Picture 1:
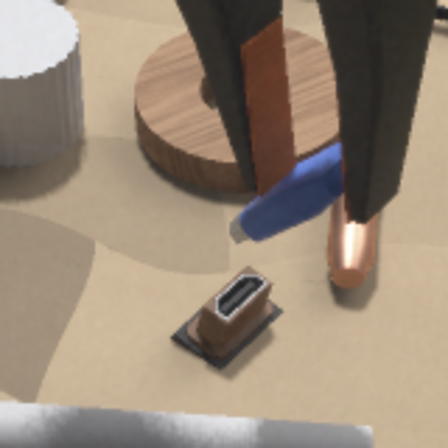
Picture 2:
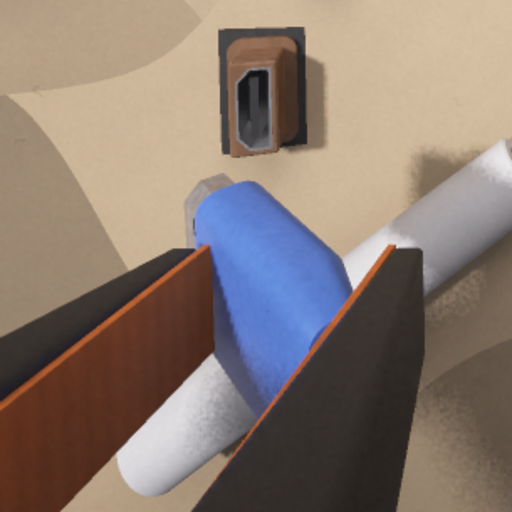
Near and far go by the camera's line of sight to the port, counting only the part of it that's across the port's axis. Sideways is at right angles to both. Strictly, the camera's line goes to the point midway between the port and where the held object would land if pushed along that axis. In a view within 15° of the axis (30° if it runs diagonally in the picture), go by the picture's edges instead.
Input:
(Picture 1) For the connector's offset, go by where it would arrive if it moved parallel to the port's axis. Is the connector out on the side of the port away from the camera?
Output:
No

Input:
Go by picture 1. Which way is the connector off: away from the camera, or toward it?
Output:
toward

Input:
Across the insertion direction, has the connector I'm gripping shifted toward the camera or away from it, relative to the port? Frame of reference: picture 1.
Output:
It has shifted toward the camera.

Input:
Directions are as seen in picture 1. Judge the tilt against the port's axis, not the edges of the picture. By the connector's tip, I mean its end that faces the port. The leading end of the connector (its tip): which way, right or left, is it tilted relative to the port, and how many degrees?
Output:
Left, 25°

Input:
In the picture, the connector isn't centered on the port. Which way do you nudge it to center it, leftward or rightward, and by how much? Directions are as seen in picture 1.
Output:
Rightward, 2 mm

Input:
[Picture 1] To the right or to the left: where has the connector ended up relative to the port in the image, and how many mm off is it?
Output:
To the left, 2 mm

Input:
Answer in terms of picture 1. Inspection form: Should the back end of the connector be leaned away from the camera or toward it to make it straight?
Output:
The back end should be leaned 16° away from the camera.
